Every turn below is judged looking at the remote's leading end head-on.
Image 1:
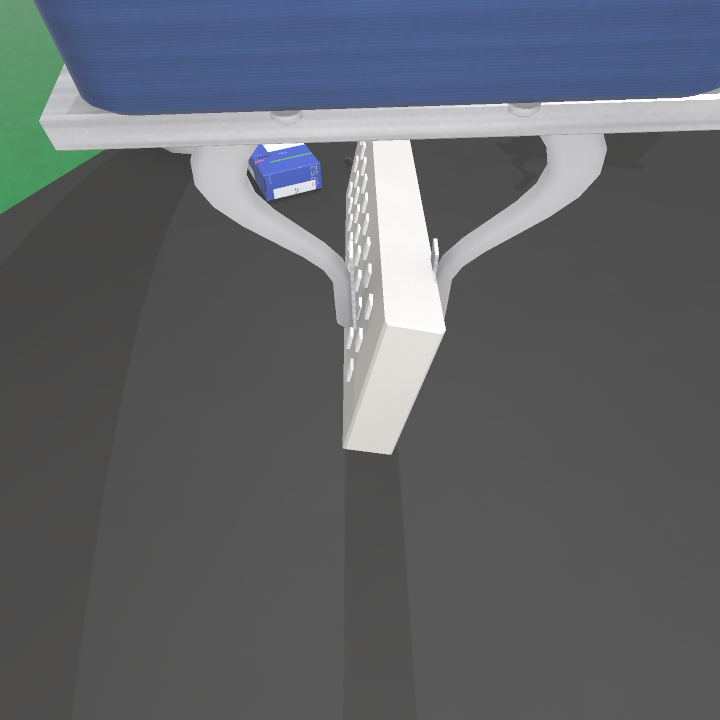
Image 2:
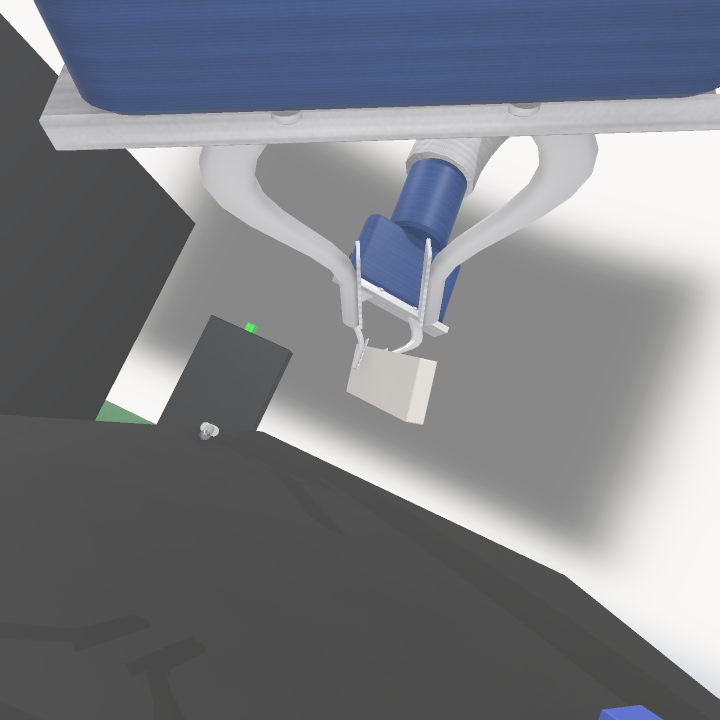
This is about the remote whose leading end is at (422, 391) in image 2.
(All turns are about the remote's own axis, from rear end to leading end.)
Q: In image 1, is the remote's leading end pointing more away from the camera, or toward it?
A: Away

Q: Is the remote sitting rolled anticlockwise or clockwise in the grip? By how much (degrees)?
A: 14° anticlockwise
